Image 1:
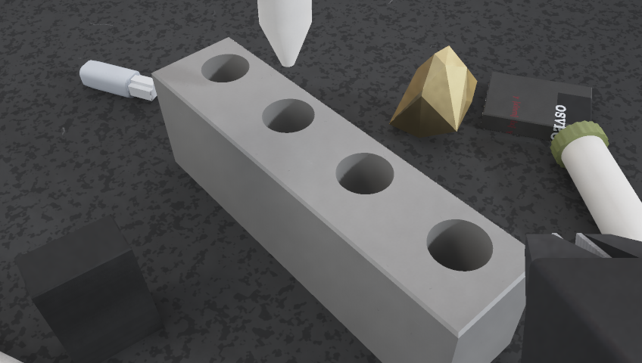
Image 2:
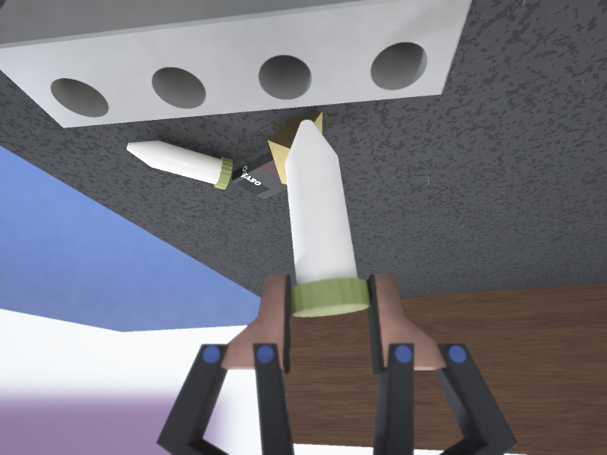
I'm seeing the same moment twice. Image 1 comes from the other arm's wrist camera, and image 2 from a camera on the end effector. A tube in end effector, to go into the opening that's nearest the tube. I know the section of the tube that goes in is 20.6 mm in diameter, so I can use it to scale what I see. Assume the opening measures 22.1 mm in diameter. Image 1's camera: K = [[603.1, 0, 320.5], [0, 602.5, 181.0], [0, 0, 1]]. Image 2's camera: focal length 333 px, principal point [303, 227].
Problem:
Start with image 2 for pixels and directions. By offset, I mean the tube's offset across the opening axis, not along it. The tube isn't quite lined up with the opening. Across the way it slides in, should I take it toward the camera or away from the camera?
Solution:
toward
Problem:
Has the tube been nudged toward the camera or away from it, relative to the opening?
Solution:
Away from it
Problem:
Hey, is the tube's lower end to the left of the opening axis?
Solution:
No
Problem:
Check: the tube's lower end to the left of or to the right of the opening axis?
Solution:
Right
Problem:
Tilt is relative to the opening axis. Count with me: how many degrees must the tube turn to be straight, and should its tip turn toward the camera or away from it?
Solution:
4 degrees, away from the camera.
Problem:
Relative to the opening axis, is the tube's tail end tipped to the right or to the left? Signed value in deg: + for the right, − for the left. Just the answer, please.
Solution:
+6
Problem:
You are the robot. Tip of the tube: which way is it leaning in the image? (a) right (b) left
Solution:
b
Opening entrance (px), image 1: [288, 115]
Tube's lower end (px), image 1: [288, 63]
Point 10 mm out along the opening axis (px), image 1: [286, 96]
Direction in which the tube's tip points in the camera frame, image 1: [0.02, 0.78, 0.63]
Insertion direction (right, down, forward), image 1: [0.02, 0.69, 0.72]
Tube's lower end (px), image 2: [306, 123]
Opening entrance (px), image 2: [285, 79]
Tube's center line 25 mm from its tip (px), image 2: [313, 177]
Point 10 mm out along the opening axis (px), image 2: [284, 96]
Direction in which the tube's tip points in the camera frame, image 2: [-0.10, -0.93, 0.36]
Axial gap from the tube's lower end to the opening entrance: 17.9 mm
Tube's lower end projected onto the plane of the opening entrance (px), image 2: [306, 92]
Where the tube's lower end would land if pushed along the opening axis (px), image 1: [290, 98]
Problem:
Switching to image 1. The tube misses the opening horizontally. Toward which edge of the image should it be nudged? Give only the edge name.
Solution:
left
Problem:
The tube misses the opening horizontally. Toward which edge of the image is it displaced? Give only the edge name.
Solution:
right
